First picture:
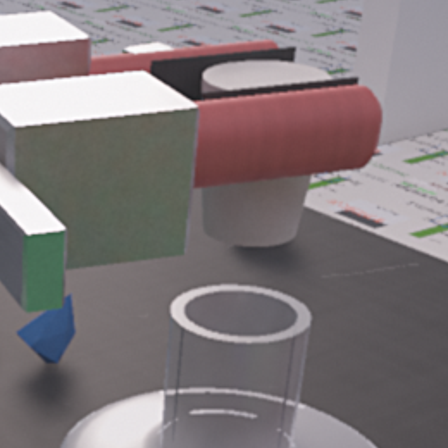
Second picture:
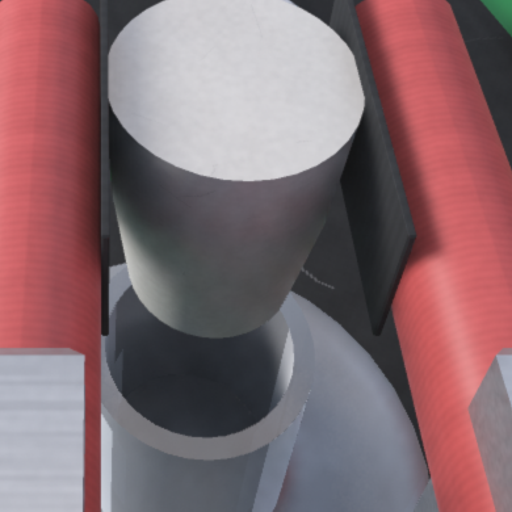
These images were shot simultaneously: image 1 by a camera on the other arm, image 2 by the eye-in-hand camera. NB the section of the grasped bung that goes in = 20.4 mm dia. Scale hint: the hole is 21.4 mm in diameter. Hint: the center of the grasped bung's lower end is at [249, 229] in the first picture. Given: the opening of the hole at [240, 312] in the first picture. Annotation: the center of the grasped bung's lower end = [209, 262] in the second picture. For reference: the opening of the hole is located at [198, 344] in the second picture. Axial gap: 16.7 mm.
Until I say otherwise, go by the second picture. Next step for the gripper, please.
It's lined up and straight, so slide it straight in.
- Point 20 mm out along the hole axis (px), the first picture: [251, 212]
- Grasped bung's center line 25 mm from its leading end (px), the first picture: [264, 93]
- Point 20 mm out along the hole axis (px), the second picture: [212, 243]
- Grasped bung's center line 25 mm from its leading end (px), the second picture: [230, 99]
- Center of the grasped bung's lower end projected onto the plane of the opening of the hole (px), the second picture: [198, 345]
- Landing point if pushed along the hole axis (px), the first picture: [239, 312]
